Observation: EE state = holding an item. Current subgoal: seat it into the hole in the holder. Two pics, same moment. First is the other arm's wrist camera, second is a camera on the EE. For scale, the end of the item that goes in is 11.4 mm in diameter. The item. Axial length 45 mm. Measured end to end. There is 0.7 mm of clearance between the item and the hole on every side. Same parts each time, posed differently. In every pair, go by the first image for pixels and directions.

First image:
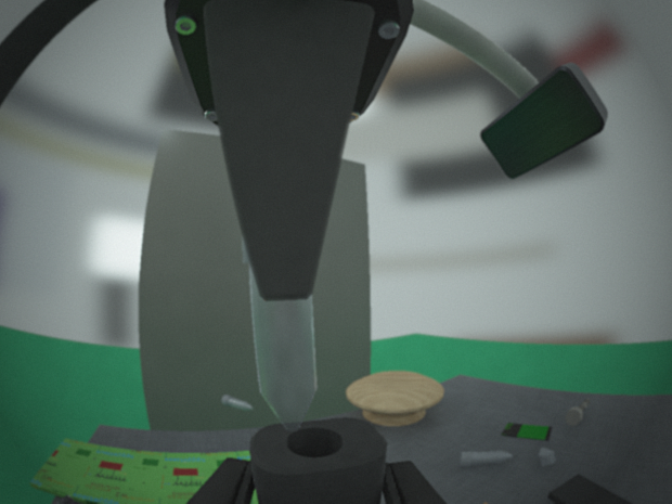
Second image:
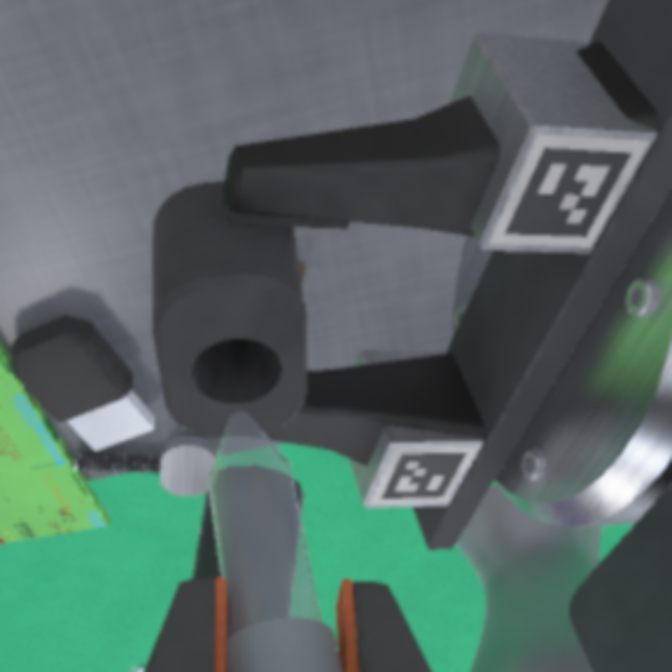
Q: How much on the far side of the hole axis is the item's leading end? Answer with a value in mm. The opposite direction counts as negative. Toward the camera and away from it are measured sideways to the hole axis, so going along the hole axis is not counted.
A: -0.6

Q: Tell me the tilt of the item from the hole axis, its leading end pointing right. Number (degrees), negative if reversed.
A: +2.4
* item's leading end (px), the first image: (292, 427)
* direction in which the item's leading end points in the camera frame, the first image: [0.04, 1.00, -0.05]

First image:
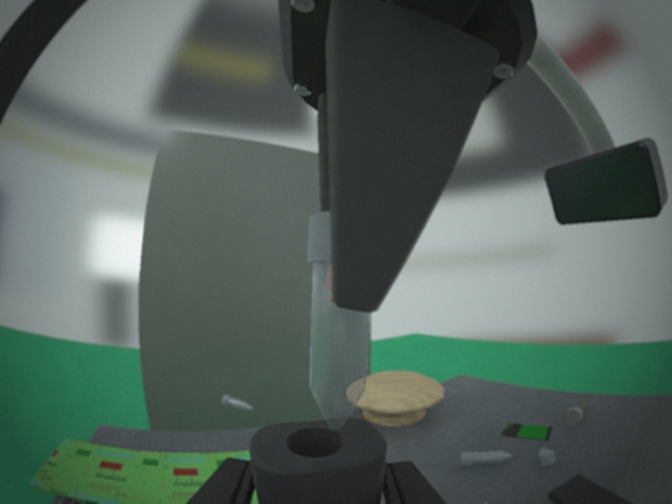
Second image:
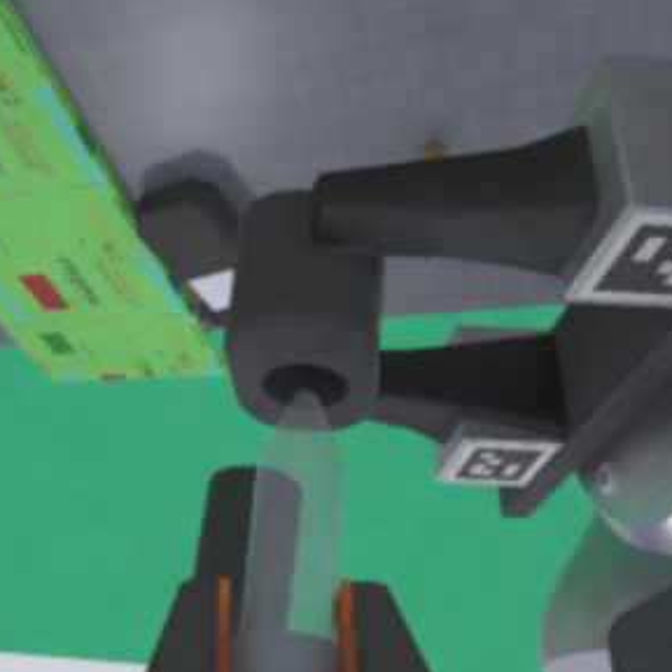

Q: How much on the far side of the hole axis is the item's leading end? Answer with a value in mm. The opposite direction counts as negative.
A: +0.2

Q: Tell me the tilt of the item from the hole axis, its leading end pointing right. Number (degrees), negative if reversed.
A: -2.2
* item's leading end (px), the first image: (335, 426)
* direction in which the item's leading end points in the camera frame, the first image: [-0.03, 0.99, -0.12]

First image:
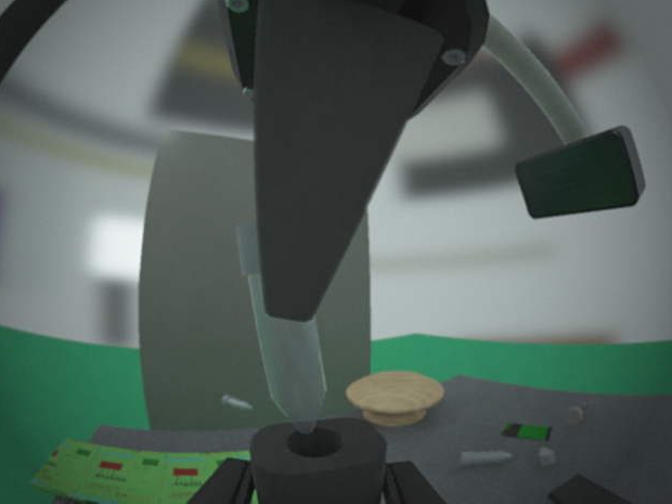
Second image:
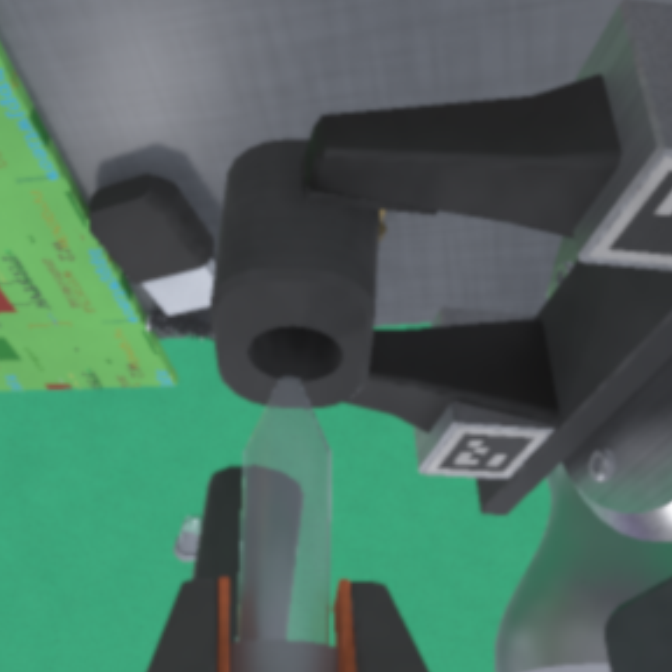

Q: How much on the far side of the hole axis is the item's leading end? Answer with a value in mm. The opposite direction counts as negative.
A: +0.3

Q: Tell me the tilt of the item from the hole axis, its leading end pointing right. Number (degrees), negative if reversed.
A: +8.0
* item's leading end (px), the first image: (306, 430)
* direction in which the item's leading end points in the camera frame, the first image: [0.14, 0.99, -0.05]

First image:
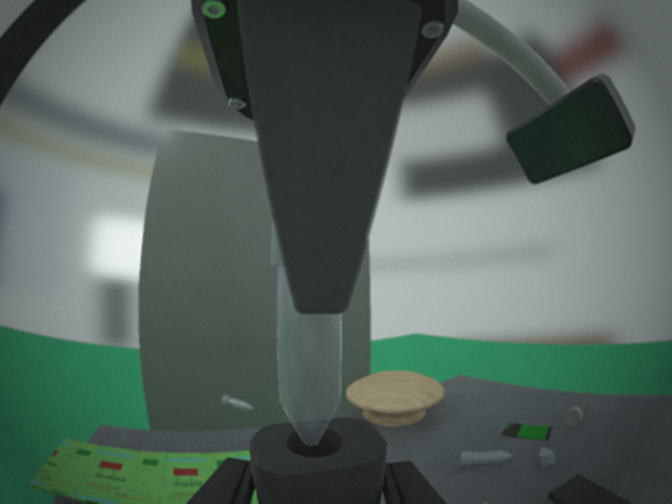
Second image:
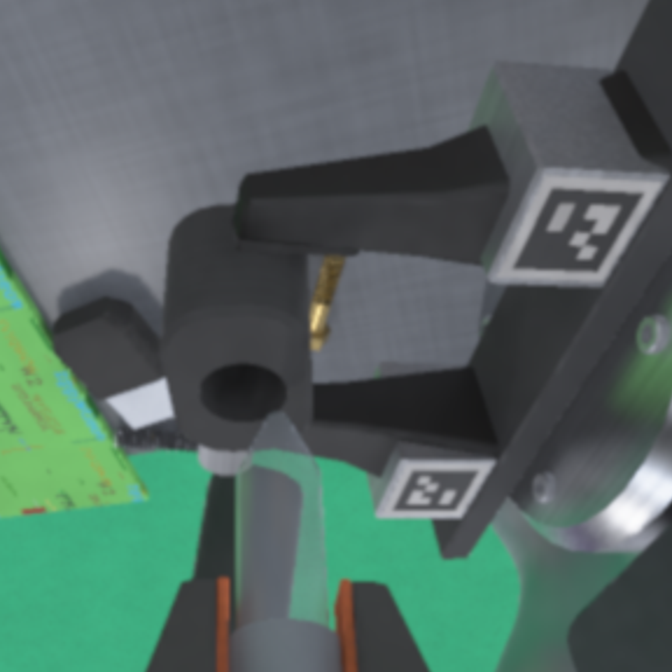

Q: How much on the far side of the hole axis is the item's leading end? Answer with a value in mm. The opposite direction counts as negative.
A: -5.0

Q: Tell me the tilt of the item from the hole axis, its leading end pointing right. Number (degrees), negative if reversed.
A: -0.5
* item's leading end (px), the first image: (310, 442)
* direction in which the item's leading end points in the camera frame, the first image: [0.00, 0.99, -0.12]
